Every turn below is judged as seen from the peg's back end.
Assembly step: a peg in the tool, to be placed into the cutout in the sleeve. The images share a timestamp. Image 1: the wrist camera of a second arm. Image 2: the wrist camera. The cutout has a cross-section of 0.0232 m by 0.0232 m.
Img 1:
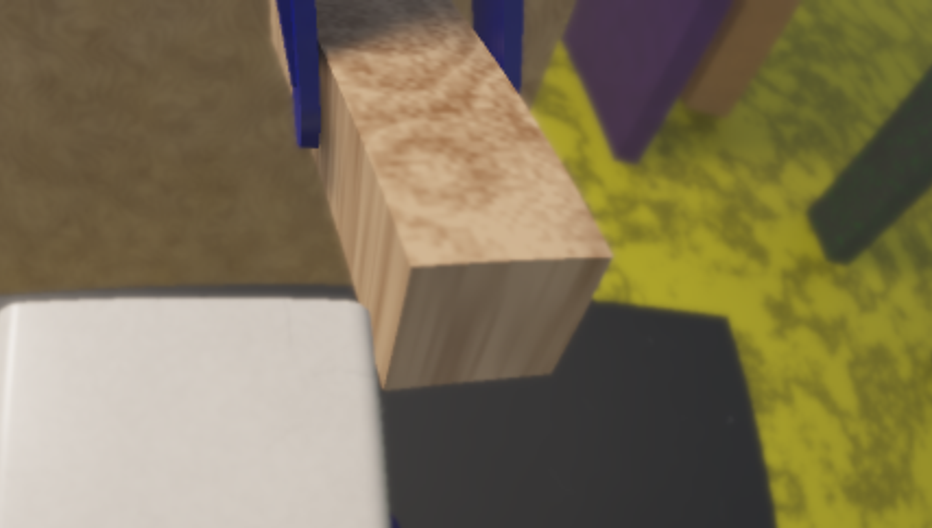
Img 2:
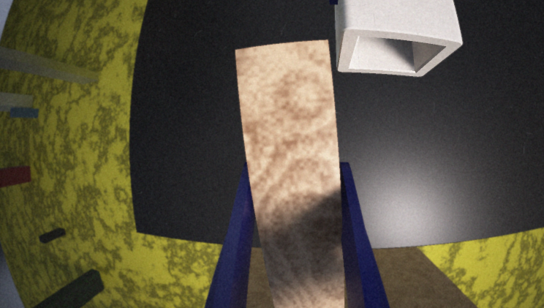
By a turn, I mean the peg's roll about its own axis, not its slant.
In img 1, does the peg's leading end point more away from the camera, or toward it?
Toward
